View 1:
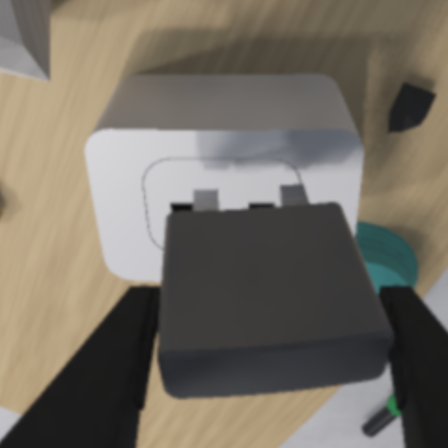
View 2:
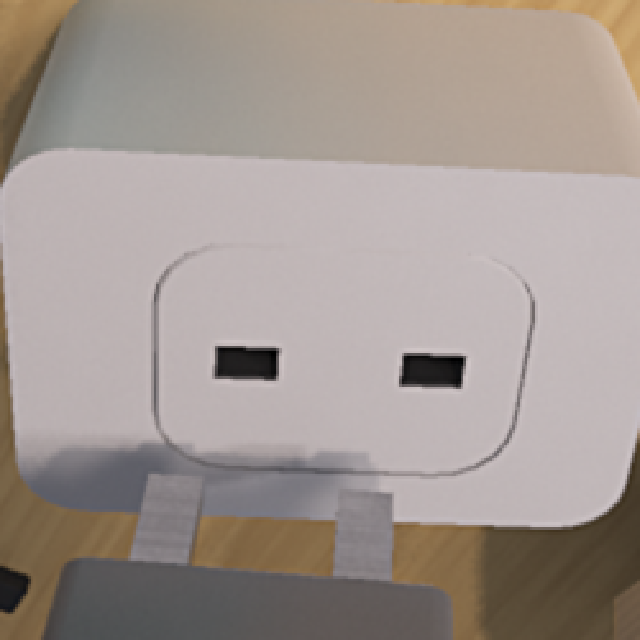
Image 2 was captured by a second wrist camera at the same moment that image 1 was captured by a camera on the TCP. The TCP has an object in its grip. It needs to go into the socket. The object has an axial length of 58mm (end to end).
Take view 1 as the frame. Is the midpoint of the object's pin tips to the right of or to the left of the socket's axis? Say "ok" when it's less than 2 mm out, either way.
right
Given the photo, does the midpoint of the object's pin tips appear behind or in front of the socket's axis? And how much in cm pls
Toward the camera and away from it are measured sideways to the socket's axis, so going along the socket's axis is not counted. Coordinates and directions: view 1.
1.22 cm in front
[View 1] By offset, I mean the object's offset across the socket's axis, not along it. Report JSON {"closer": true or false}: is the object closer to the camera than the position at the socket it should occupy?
{"closer": true}
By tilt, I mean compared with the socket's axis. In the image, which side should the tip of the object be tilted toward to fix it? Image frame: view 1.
Right
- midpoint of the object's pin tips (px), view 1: [248, 192]
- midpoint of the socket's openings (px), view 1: [222, 210]
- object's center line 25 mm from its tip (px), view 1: [258, 255]
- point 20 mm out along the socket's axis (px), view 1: [220, 256]
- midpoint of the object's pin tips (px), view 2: [271, 492]
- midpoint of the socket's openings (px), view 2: [340, 367]
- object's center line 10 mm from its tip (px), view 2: [262, 564]
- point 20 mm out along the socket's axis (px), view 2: [342, 502]
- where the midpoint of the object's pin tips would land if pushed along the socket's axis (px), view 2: [273, 438]
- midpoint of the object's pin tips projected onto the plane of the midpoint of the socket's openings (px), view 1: [248, 175]
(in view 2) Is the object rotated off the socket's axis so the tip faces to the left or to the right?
right
